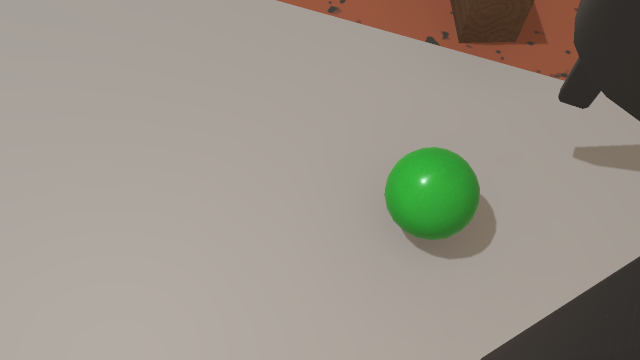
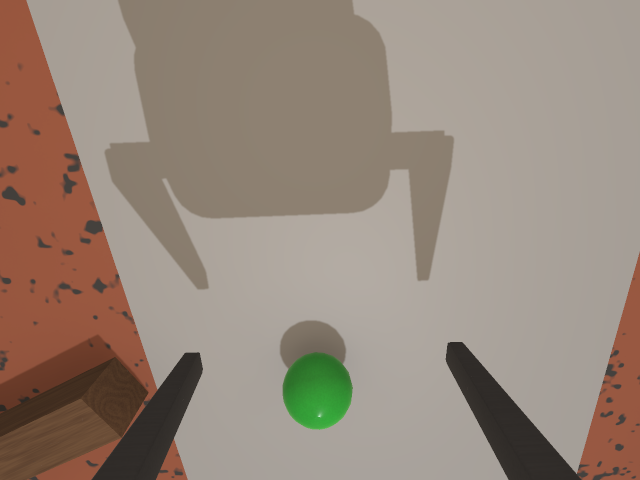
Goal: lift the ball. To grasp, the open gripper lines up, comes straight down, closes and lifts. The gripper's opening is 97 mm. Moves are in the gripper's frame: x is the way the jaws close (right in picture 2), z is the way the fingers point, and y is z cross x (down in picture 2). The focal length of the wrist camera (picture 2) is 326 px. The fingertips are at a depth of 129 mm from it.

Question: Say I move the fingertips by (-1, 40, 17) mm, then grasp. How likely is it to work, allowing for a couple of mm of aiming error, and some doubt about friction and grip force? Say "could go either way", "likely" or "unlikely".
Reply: likely

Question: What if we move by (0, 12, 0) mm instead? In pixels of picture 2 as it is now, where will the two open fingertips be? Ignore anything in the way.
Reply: (206, 384) and (443, 374)
